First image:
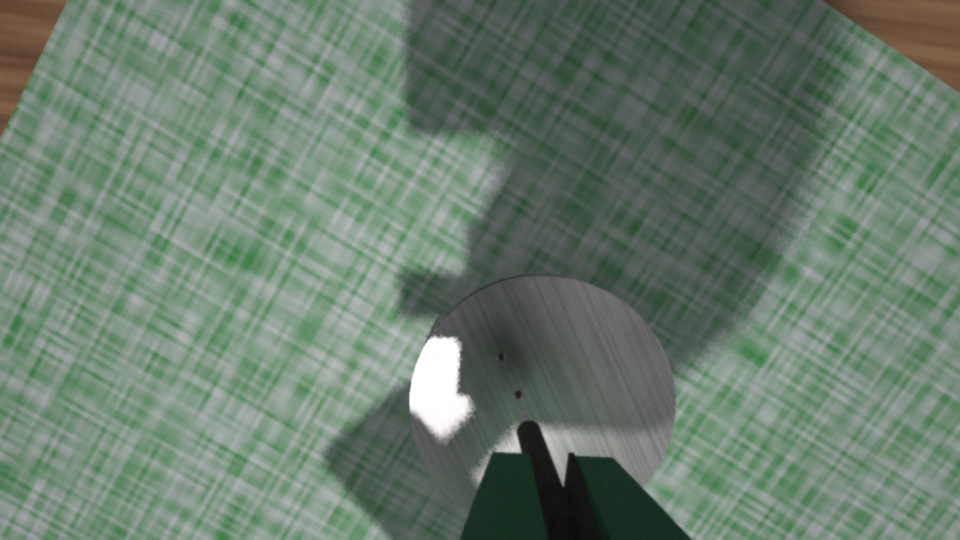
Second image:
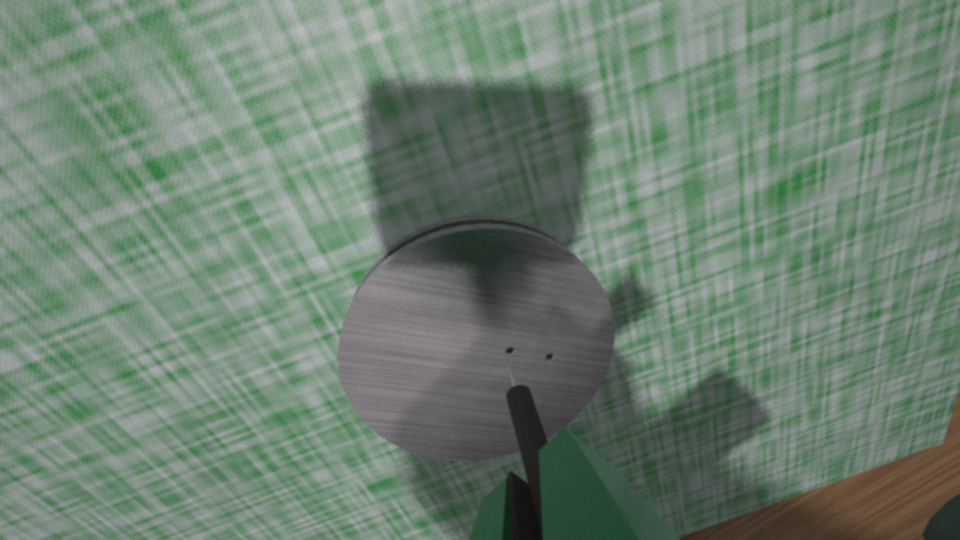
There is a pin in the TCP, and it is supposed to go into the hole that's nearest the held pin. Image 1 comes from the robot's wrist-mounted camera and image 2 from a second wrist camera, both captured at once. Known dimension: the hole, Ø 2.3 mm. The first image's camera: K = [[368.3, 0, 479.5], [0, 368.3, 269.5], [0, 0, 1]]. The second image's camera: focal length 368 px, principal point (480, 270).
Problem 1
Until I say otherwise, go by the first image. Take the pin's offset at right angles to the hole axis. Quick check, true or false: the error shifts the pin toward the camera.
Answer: False
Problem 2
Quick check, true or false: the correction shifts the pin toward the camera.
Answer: True
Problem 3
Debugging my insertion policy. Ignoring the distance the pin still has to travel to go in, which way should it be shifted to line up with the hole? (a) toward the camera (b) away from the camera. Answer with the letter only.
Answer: a
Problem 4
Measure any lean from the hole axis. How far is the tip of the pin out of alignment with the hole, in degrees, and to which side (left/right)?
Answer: 2 degrees, left
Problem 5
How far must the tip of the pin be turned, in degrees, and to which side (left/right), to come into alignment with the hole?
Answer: 2 degrees, right
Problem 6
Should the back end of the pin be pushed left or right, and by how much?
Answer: Left, 2°
